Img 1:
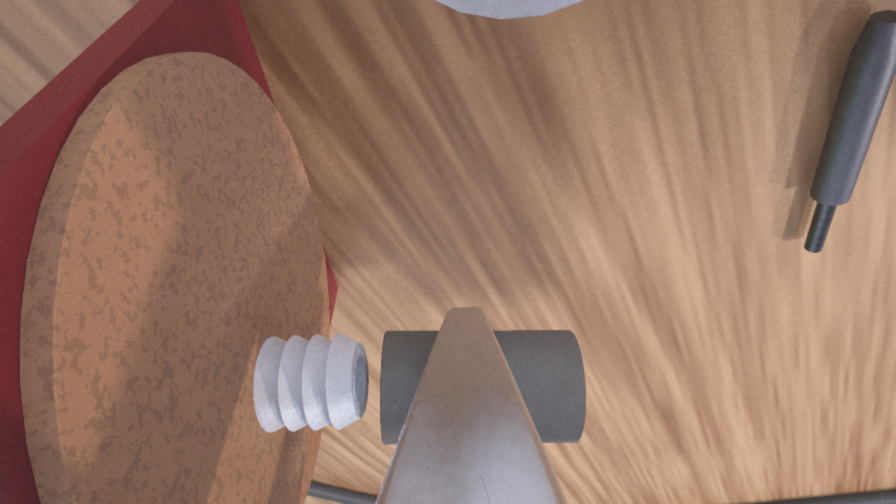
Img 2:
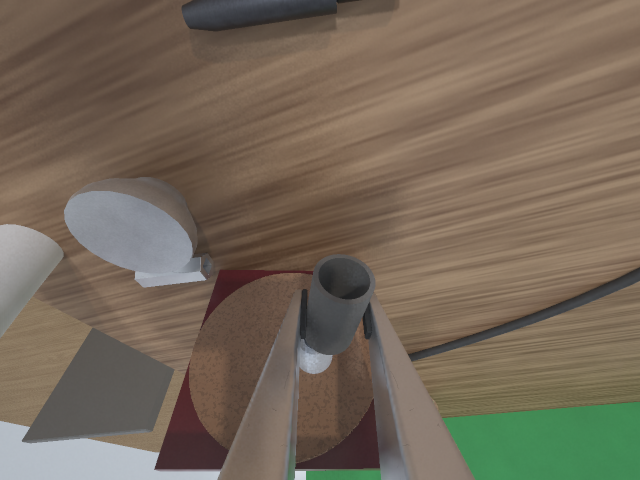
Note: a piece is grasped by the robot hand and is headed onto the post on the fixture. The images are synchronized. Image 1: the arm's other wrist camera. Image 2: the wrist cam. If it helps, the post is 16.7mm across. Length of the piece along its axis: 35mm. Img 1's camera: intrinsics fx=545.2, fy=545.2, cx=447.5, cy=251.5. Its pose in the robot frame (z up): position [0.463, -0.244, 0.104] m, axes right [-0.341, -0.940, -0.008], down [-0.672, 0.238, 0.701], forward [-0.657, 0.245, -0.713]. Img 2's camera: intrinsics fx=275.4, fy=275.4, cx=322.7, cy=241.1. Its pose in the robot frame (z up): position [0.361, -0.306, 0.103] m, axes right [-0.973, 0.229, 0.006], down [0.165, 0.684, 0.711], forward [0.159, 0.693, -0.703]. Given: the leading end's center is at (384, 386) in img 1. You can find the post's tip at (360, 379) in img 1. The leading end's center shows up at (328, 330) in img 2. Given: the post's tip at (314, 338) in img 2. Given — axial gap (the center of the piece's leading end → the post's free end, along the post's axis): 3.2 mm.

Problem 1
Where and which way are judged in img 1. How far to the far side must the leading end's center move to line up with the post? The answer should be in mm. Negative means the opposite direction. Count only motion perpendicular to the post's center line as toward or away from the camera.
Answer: -5.8
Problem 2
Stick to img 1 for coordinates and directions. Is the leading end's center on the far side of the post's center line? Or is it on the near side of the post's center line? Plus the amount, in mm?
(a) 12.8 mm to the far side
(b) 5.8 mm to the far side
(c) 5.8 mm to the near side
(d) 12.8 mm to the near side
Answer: b
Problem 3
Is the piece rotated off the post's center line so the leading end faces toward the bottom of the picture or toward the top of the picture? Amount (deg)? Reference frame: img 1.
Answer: Up, 2°
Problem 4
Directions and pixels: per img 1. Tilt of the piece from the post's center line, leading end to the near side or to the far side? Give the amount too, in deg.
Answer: Near side, 6°
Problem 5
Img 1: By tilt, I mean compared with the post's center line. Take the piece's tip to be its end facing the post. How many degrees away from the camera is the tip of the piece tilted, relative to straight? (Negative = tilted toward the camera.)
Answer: -6°
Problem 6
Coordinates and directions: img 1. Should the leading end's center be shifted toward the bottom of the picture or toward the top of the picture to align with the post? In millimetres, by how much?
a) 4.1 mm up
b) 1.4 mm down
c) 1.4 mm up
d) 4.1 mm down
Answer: c
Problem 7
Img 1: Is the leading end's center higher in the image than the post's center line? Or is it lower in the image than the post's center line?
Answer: Lower
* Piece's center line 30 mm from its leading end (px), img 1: (545, 385)
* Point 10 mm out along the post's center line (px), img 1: (416, 377)
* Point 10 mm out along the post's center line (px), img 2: (314, 327)
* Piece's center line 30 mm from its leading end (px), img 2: (341, 286)
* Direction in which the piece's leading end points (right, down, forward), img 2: [-0.14, 0.72, 0.68]
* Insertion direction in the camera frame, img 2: [-0.03, 0.70, 0.71]
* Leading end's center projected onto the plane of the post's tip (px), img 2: (327, 334)
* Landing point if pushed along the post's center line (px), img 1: (368, 387)
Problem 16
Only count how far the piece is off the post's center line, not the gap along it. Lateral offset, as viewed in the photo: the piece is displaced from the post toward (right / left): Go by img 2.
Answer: Right
